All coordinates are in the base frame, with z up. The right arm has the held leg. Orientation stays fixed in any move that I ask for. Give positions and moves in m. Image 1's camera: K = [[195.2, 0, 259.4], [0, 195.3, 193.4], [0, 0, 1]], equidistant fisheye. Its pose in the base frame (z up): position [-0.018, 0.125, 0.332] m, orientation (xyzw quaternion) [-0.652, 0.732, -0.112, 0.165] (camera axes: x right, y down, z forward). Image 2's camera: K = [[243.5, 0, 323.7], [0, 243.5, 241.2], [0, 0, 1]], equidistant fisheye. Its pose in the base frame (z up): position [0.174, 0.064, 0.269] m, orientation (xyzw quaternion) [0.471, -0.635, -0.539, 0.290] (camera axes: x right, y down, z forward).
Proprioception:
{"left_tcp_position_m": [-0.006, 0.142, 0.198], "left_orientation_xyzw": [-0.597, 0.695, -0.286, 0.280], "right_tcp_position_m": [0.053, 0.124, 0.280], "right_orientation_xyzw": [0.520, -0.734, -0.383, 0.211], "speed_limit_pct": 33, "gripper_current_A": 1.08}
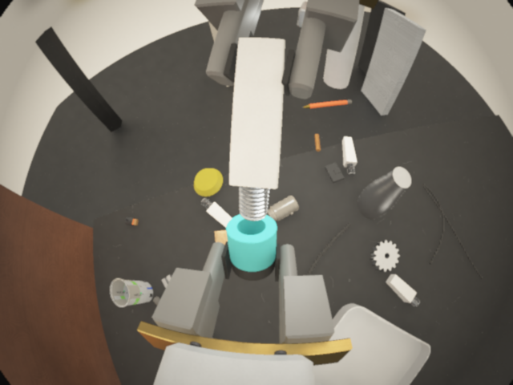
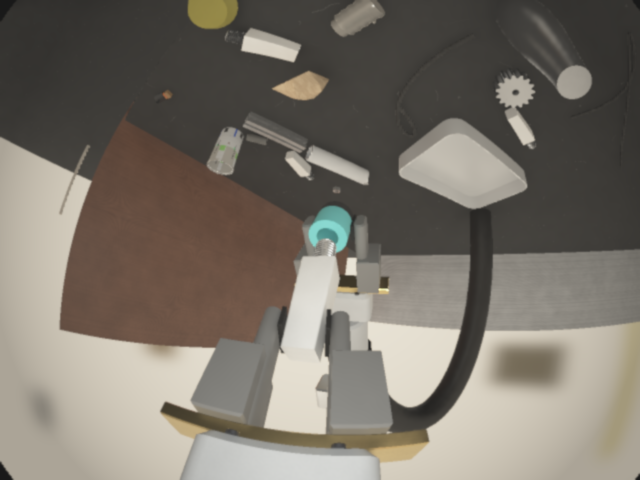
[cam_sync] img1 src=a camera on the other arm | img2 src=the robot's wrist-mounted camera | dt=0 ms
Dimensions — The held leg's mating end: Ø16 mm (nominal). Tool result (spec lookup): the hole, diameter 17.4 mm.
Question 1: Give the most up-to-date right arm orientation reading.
[0.520, -0.734, -0.383, 0.211]
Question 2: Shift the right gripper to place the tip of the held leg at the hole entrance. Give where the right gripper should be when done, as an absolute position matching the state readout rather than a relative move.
[0.047, 0.127, 0.271]
